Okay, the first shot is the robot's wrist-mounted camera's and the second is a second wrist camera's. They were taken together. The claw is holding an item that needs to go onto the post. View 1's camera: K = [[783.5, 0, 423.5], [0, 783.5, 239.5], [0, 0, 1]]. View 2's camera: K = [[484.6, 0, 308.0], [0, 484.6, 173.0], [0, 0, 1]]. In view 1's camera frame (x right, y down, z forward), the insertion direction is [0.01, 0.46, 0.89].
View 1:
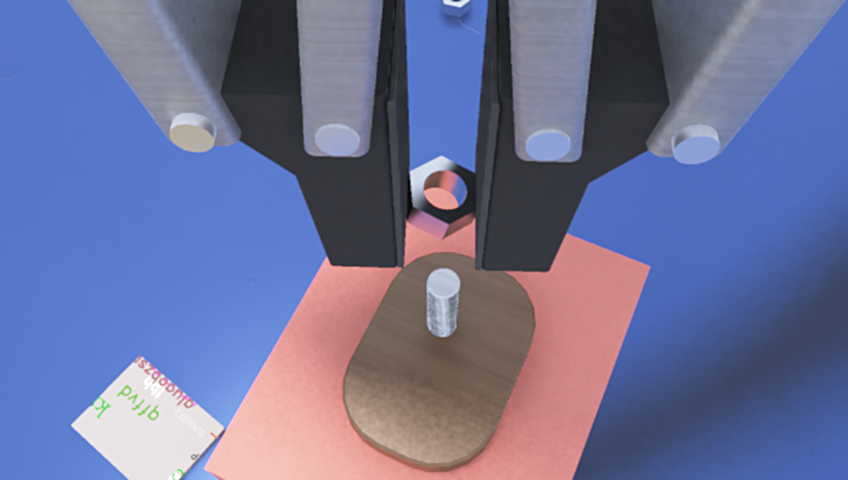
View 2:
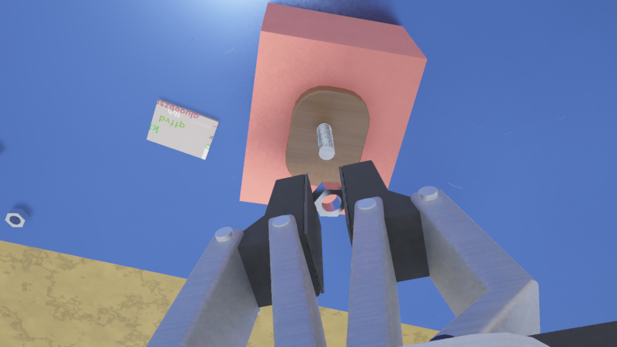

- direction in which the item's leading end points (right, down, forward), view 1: [-0.19, 0.43, 0.88]
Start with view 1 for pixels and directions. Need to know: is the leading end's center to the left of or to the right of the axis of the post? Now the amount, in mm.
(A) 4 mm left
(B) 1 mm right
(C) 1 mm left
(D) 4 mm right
C
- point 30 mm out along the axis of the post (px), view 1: (446, 196)
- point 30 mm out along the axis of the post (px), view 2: (331, 199)
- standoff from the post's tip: 27 mm
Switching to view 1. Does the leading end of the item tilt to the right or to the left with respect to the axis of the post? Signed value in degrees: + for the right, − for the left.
-12
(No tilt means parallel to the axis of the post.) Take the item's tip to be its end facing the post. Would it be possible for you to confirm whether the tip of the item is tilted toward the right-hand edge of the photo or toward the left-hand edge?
It is tilted toward the left-hand edge.
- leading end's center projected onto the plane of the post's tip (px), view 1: (436, 282)
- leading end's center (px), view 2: (327, 194)
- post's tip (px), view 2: (326, 153)
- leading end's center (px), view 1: (437, 206)
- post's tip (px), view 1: (443, 282)
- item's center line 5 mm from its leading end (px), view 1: (445, 189)
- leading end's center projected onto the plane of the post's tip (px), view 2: (323, 154)
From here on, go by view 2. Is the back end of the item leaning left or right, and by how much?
Right, 11°
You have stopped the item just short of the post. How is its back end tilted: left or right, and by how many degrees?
Right, 11°
